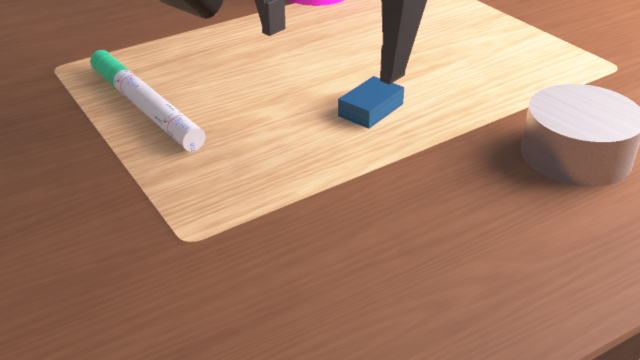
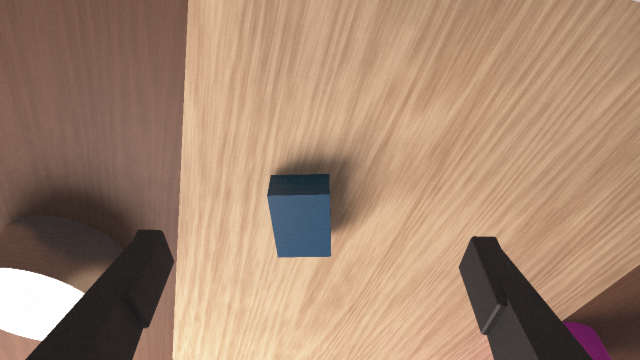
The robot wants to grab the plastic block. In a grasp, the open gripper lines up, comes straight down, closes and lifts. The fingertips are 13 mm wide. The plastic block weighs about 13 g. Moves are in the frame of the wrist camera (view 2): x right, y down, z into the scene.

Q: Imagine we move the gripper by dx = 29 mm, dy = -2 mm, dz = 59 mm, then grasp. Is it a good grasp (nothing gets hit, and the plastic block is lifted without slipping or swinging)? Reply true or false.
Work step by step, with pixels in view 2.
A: Open fingertips: (283, 219) and (476, 223)
Their height above the table: 7 mm
Way in: a finger hits the plastic block at (280, 239).
Answer: false

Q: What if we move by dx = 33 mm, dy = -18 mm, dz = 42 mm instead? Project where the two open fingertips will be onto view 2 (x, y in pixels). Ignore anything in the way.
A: (290, 185) and (503, 189)

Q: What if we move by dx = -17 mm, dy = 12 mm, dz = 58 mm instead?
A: (184, 249) and (377, 252)

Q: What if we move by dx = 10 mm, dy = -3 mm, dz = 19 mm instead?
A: (220, 227) and (471, 232)
